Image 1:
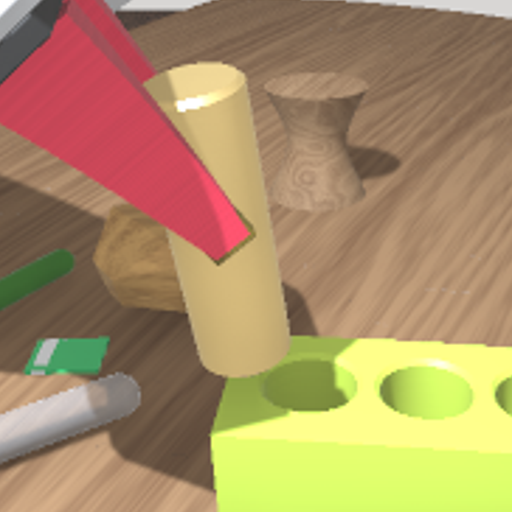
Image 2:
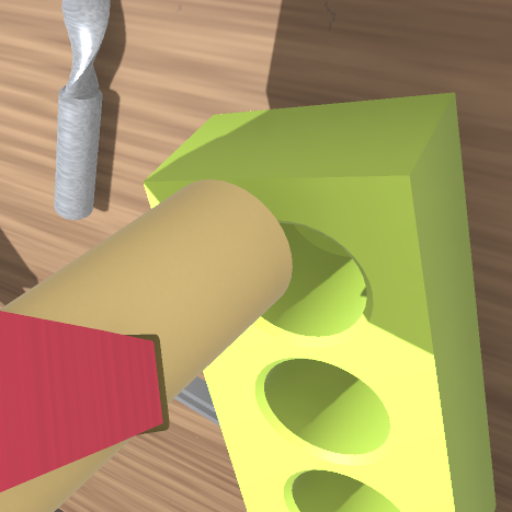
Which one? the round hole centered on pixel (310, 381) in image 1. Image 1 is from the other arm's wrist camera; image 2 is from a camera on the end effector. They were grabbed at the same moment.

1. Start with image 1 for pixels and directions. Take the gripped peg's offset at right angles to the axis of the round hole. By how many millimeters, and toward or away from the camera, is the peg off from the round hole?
1.0 mm toward the camera.
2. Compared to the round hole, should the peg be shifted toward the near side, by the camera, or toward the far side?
Toward the far side, 1.0 mm.
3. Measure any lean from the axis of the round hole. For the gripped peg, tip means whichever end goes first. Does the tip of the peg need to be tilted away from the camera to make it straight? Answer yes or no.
no
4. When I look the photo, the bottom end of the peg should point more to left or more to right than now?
left
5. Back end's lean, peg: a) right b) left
b
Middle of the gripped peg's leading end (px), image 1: (245, 350)
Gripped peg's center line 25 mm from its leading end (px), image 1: (231, 284)
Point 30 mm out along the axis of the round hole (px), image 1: (309, 298)
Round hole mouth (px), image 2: (292, 286)
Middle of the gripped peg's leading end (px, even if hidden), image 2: (230, 242)
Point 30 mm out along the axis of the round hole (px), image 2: (234, 377)
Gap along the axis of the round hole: 12.9 mm
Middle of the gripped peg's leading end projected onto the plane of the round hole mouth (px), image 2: (256, 209)
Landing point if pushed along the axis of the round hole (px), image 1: (248, 385)
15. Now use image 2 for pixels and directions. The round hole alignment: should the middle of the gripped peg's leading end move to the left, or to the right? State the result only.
Right
